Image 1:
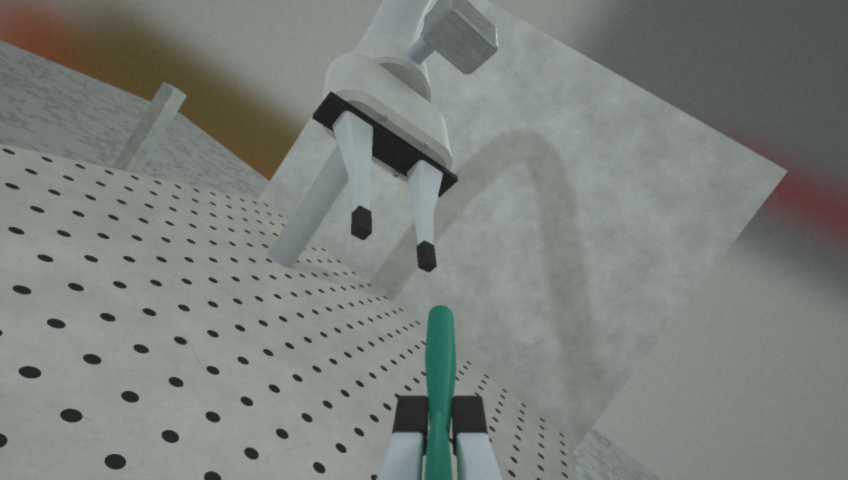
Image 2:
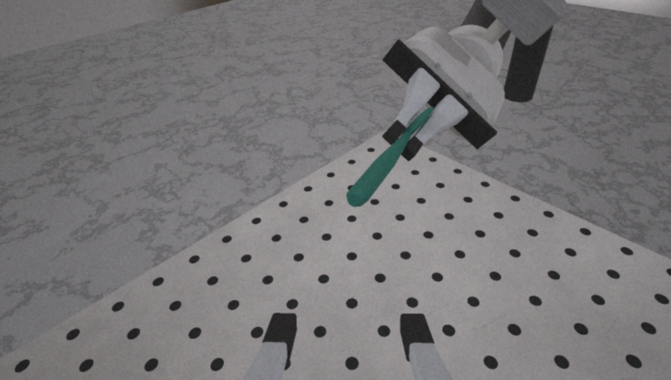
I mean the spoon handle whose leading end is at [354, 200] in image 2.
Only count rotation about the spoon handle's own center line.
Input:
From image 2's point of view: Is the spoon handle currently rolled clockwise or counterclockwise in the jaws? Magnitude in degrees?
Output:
3 degrees clockwise
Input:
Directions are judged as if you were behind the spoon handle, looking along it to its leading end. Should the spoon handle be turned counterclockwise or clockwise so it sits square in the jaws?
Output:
Clockwise
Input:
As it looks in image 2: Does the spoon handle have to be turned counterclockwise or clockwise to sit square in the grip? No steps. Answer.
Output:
Counterclockwise
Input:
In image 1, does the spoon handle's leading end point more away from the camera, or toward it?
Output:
Away
